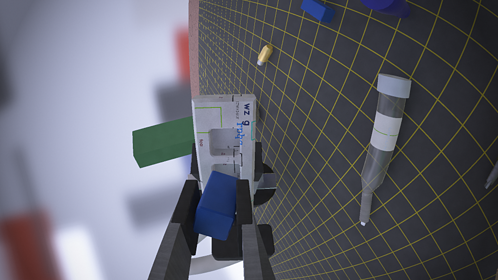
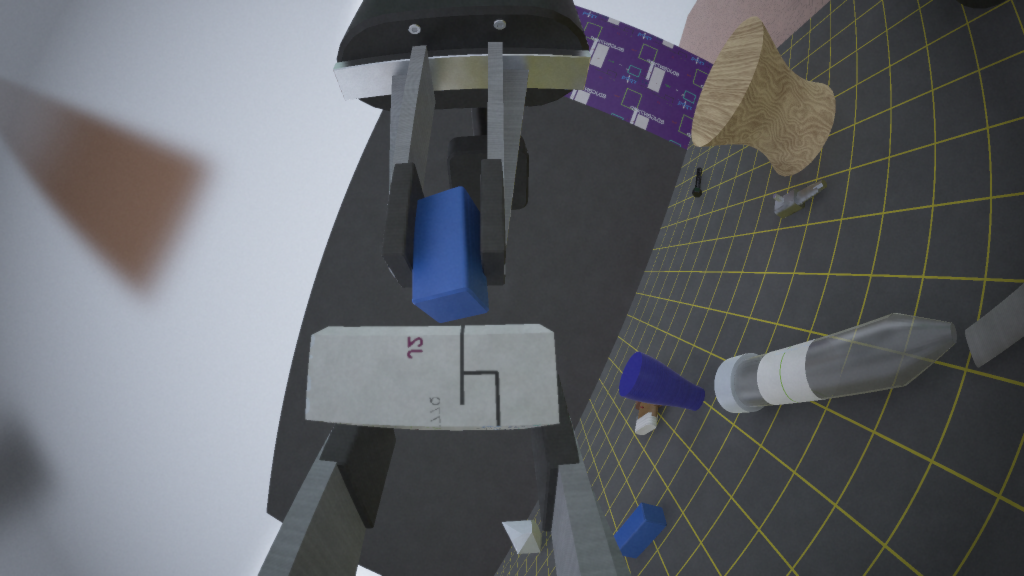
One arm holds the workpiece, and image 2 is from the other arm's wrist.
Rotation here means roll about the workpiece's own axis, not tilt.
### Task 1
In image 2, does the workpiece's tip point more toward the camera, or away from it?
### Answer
Toward
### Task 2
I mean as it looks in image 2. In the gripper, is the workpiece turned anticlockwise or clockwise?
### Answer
Anticlockwise
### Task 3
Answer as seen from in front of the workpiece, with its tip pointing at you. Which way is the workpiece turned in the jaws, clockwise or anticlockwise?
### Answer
Anticlockwise
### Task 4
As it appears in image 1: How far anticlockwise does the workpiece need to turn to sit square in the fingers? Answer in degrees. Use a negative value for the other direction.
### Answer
19
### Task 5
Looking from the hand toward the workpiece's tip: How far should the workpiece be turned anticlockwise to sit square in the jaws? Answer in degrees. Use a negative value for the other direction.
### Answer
19
